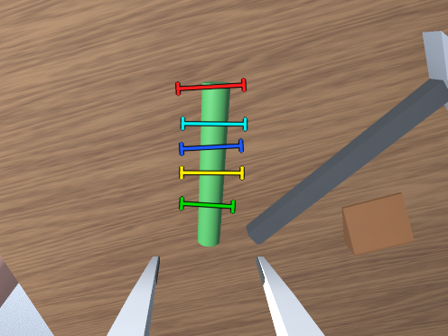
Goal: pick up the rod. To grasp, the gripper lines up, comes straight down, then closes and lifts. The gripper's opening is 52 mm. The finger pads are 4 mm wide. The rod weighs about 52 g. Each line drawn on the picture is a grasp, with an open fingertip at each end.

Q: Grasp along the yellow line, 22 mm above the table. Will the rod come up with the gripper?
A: No
